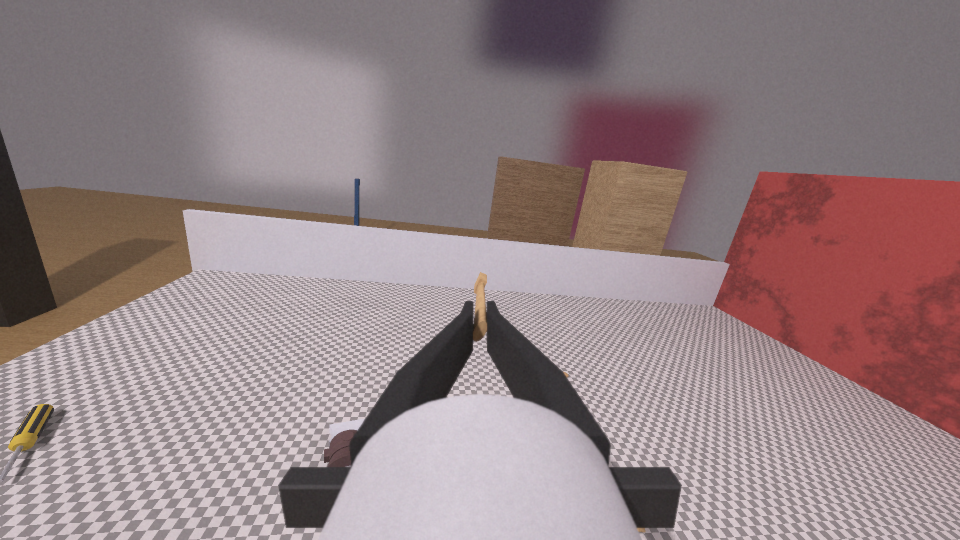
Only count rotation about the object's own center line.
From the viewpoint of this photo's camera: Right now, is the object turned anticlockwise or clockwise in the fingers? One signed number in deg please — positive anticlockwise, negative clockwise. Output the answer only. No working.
-23

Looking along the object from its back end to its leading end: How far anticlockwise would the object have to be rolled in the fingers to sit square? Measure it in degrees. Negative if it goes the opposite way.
+23

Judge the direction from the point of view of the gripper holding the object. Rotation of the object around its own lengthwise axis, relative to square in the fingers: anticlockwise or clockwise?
Clockwise

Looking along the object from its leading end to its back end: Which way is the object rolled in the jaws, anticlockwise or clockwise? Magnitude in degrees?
23 degrees anticlockwise
